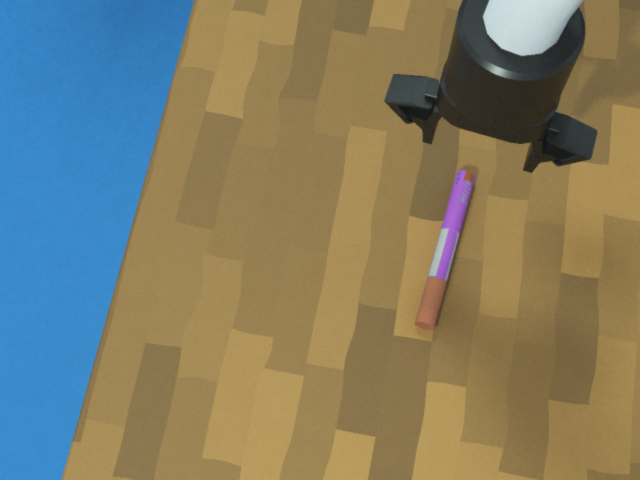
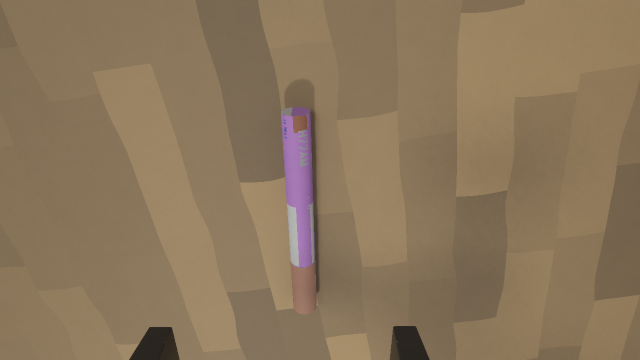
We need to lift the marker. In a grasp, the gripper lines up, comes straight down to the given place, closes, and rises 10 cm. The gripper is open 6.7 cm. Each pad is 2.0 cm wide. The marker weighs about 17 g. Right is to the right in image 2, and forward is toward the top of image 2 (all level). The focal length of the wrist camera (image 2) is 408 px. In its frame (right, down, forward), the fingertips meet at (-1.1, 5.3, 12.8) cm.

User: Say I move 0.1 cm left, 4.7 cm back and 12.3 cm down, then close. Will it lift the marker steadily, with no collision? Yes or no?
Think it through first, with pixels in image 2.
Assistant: Open fingertips: (248, 241) and (353, 240)
Their height above the table: 0.8 cm
Way in: clear.
The fingers overlap it by 0.9 cm from their tips.
Width at the pads: 1.5 cm
Once gripped, the pads press on it head-on.
Weight: about 17 g
Center of mass: (300, 221), 1.5 cm horizontally from the middle of where it's gripped
The pads can hold that.
Answer: Yes
